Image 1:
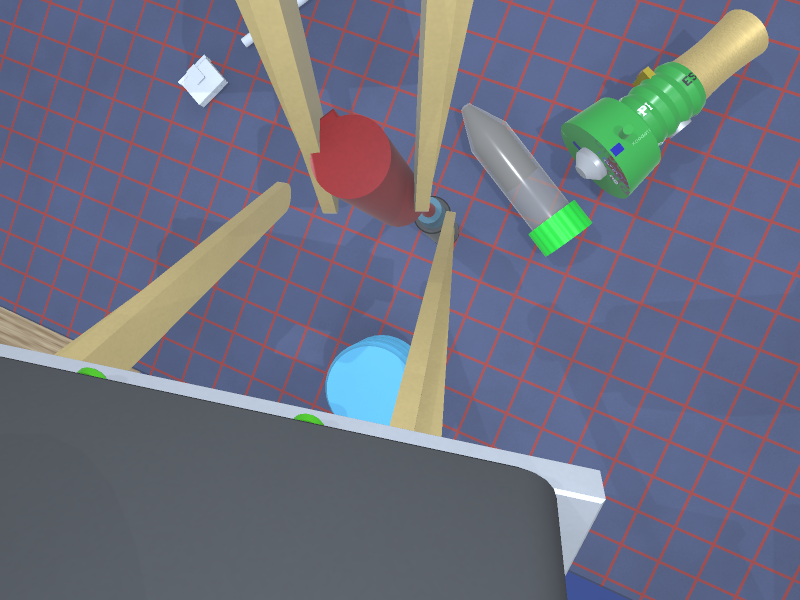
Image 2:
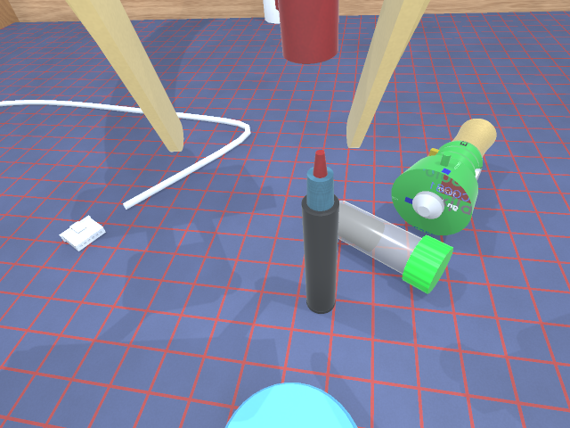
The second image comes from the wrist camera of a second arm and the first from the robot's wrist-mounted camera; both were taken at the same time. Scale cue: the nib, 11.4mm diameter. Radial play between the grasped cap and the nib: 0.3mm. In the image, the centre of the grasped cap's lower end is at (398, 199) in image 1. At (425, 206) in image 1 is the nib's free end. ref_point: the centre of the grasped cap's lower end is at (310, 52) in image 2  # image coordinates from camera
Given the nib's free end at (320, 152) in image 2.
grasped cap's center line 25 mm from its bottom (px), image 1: (380, 183)
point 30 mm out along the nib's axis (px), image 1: (414, 192)
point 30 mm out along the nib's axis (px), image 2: (319, 72)
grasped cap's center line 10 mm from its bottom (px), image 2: (308, 15)
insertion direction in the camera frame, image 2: [0.07, 0.71, 0.70]
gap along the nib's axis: 37.6 mm
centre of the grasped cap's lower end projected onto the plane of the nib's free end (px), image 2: (312, 159)
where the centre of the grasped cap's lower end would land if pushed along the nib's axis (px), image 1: (415, 215)
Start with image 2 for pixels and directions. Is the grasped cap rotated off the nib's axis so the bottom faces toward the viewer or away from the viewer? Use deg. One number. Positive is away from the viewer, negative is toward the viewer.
0.2
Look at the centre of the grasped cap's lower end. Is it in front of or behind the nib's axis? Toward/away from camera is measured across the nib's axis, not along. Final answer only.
in front
